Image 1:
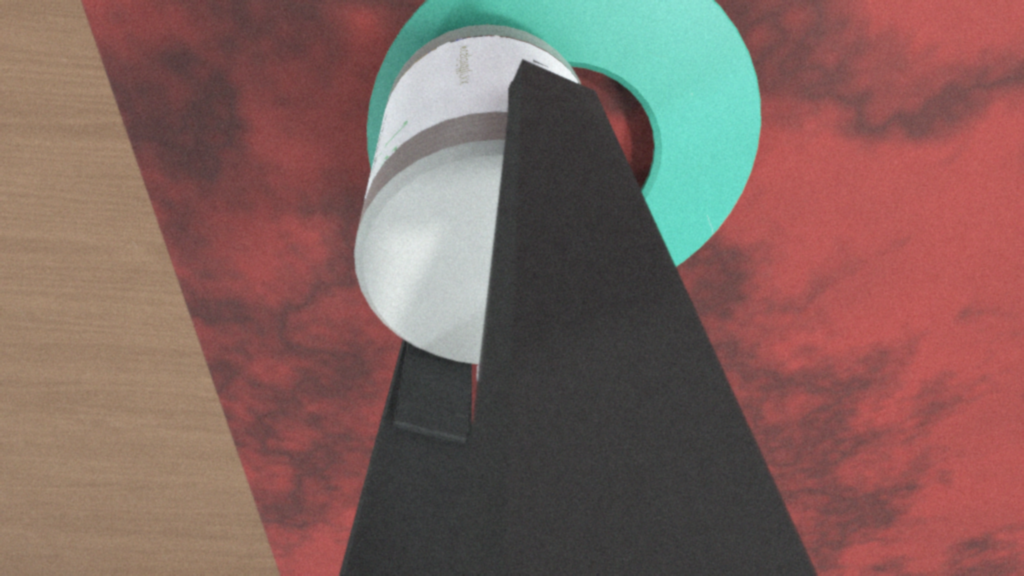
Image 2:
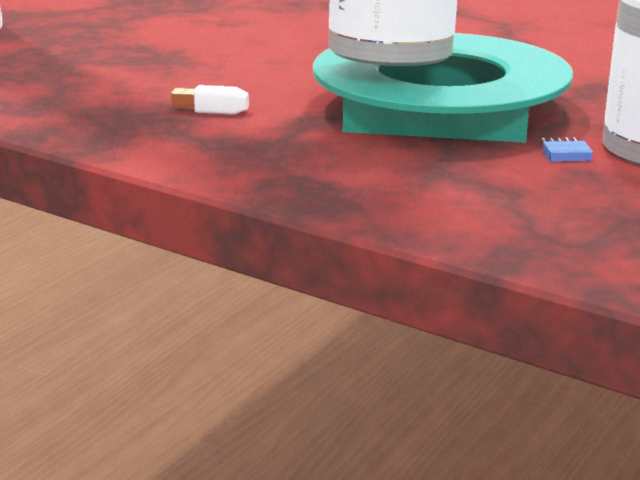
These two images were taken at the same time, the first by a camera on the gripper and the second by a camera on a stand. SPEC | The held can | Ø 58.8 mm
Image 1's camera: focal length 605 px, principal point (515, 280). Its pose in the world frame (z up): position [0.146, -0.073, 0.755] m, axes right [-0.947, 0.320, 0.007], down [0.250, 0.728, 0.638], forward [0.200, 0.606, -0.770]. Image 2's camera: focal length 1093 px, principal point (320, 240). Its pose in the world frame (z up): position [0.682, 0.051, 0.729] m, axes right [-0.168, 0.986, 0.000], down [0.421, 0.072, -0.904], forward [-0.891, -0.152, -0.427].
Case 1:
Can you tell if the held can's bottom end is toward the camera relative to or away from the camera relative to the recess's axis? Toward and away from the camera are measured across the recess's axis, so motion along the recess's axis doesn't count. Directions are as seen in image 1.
toward
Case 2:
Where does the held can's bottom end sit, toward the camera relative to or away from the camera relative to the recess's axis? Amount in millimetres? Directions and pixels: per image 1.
toward, 18.6 mm
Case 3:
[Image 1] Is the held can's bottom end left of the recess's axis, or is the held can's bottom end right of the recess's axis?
left
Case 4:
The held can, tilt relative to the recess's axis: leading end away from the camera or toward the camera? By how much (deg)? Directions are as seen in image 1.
0°
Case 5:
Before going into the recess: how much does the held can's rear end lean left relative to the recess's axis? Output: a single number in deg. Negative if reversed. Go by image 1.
-3
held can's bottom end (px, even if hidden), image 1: (487, 126)
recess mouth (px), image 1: (559, 162)
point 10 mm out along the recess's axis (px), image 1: (561, 178)
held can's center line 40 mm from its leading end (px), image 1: (493, 199)
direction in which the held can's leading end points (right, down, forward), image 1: [-0.07, -0.64, 0.77]
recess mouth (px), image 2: (442, 65)
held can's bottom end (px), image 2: (390, 52)
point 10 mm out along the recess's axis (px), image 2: (443, 45)
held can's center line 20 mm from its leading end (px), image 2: (392, 9)
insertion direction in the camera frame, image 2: [0.00, 0.90, 0.43]
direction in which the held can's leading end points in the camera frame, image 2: [-0.03, 0.92, 0.38]
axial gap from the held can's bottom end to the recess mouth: 9.9 mm
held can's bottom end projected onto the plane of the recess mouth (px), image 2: (389, 72)
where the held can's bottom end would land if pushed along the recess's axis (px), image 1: (488, 112)
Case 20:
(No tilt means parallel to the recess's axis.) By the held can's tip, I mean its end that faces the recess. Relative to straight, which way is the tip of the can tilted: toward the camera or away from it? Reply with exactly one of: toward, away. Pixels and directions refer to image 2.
toward
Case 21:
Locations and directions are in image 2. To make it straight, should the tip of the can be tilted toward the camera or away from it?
The tip should be tilted 3° away from the camera.
